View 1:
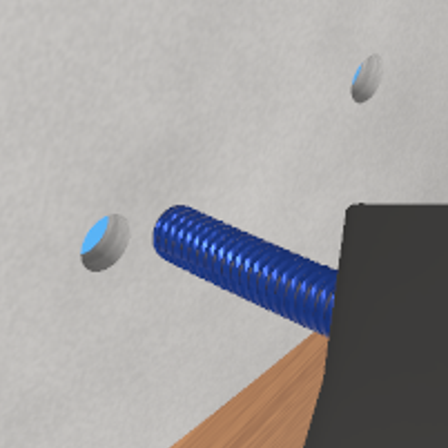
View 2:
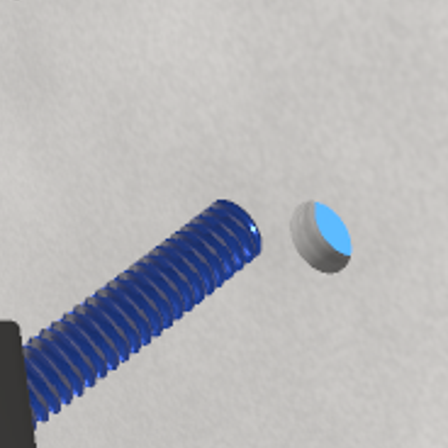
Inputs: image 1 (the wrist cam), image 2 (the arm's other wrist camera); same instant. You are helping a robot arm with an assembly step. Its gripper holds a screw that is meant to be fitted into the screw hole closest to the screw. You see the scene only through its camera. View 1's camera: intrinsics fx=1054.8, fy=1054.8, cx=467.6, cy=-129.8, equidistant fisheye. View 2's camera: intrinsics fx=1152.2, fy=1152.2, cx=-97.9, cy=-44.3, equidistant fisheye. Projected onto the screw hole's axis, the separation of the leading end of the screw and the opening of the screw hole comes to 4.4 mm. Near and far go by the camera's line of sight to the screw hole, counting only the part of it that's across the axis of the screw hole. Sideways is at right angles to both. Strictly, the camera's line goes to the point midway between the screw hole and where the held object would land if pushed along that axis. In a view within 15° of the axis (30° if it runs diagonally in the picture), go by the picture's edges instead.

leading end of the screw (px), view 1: (173, 232)
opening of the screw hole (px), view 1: (106, 243)
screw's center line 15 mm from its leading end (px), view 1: (282, 281)
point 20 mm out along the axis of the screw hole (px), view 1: (255, 345)
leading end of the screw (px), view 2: (238, 227)
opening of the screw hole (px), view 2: (320, 237)
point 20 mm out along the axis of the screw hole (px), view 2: (146, 349)
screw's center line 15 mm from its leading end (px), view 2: (102, 332)
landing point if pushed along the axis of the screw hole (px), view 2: (272, 206)
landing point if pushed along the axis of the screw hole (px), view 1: (143, 212)

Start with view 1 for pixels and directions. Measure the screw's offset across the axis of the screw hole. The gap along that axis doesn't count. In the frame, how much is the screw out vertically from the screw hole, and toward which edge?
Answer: 4.8 mm, toward the top edge

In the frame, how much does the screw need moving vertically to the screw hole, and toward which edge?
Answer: 4.8 mm, toward the bottom edge

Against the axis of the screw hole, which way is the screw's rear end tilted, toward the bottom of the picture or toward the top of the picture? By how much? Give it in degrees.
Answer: up, 5 degrees

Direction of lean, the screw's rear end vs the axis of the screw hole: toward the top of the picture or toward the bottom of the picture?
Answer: up

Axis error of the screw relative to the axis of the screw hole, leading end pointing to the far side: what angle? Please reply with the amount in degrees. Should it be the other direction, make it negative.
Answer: 11

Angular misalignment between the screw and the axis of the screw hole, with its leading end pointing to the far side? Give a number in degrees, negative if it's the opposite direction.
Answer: 11

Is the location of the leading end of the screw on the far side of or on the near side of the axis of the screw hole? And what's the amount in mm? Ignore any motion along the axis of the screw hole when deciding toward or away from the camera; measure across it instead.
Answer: far side, 2.3 mm

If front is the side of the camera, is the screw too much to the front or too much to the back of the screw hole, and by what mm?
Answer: Too much to the back, 2.3 mm.
